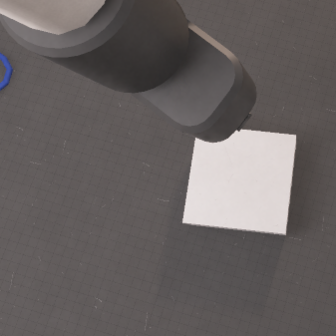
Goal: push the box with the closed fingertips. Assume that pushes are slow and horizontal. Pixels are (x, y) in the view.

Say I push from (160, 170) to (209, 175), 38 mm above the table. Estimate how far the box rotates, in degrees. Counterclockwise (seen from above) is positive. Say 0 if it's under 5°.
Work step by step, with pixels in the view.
In the view, it goes mostly right.
The center of mass is at (242, 181).
The push's line passes through the center of mass.
Pushing right, through the center of mass, slides it with almost no turn.
Answer: 0
